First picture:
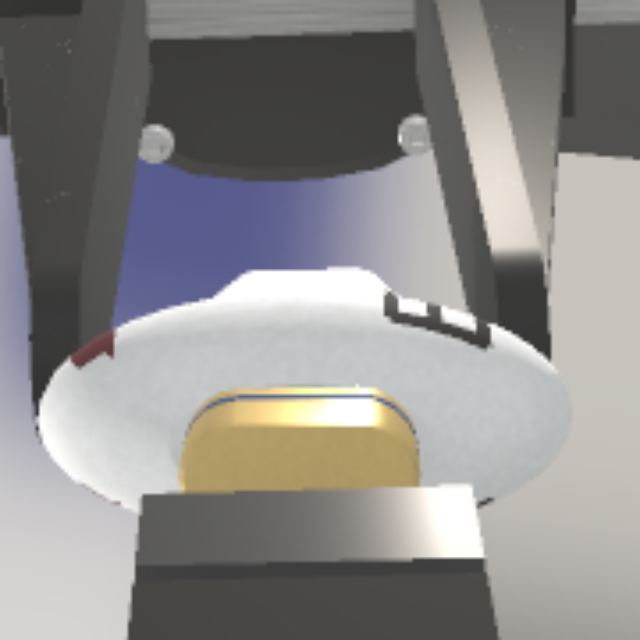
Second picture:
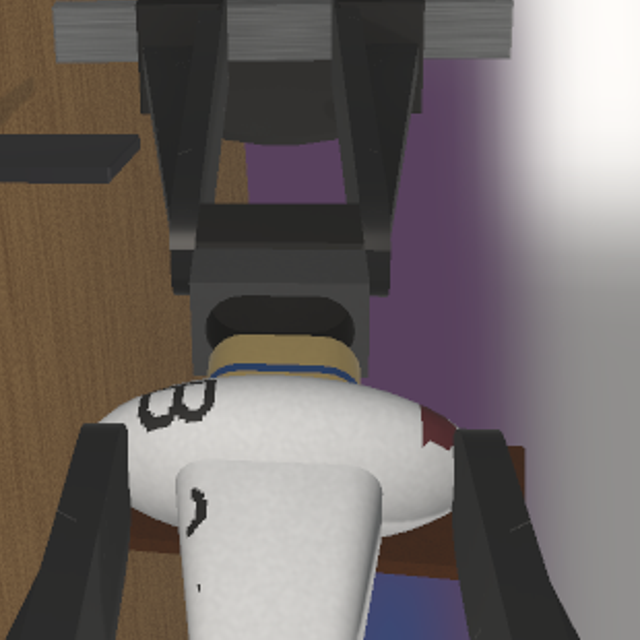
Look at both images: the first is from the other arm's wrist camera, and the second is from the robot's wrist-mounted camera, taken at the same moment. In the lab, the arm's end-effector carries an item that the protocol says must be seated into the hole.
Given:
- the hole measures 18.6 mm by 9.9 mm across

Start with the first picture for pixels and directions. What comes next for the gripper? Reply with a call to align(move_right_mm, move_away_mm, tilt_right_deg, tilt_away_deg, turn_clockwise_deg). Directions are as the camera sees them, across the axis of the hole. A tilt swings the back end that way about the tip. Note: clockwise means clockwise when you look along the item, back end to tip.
align(0.5, 1.7, -2, -10, 0)
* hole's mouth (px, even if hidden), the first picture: [309, 576]
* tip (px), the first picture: [298, 481]
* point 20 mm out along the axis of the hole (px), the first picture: [303, 431]
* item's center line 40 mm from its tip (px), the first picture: [308, 323]
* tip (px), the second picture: [283, 362]
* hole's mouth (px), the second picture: [279, 330]
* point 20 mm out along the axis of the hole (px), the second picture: [279, 429]
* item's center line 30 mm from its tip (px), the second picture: [275, 582]
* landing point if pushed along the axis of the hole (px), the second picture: [283, 318]
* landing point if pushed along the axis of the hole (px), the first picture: [301, 554]
